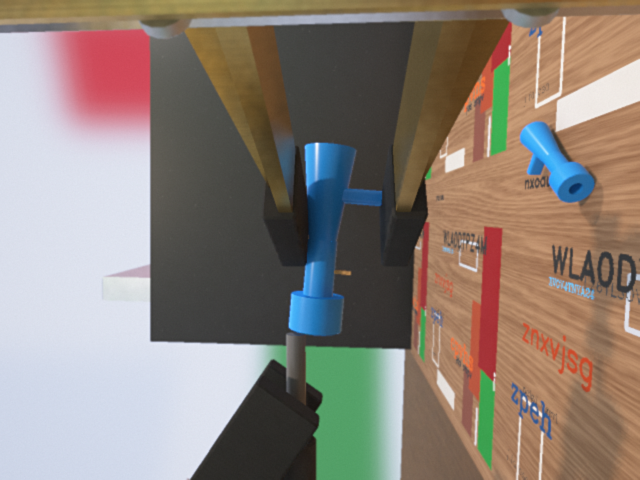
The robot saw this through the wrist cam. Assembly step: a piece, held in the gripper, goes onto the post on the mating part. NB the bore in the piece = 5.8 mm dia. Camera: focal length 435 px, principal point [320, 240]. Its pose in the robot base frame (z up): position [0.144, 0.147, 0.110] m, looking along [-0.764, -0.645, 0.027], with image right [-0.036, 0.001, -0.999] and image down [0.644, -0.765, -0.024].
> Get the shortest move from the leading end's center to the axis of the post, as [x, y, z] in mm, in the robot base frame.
[2.2, 1.7, 5.1]
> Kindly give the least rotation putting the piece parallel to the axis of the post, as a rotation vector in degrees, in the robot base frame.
[4, 3, 2]
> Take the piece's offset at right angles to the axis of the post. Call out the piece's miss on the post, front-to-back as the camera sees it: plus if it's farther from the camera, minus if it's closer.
+2.5 mm
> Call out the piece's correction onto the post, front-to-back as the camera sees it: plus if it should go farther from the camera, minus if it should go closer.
-2.5 mm
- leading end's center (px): [314, 329]
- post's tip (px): [296, 334]
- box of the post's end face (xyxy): [286, 332, 305, 336]
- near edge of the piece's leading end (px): [315, 335]
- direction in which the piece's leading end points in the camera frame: [-0.09, 1.00, 0.02]
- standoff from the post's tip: 0.8 mm
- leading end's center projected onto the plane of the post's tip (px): [315, 332]
